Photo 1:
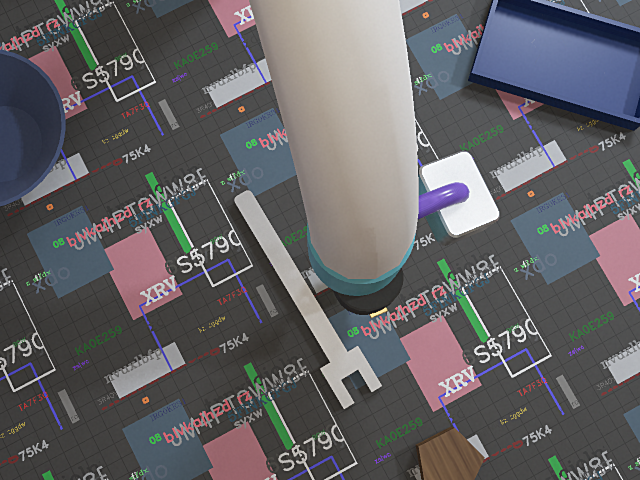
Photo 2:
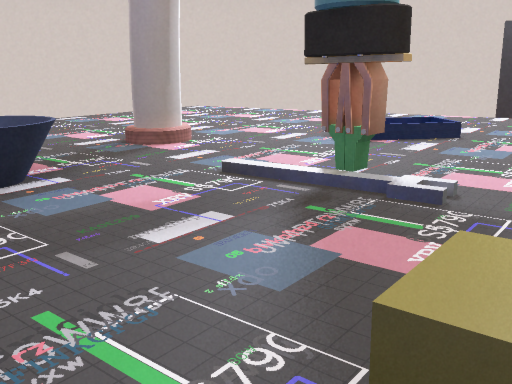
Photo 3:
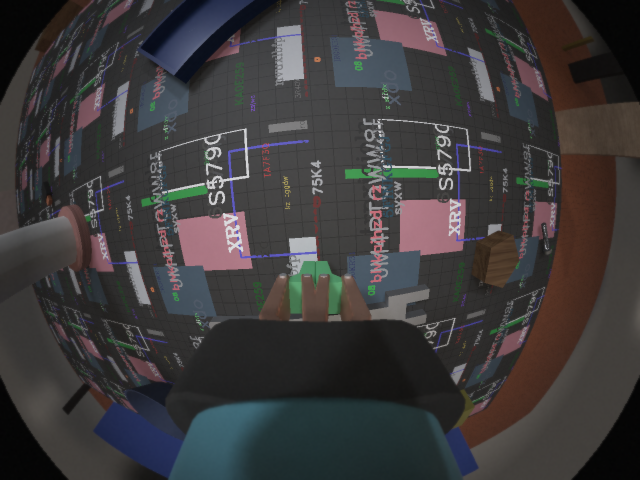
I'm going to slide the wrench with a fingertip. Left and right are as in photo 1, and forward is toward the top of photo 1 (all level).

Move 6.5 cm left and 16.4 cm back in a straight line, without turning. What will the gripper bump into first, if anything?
The wrench
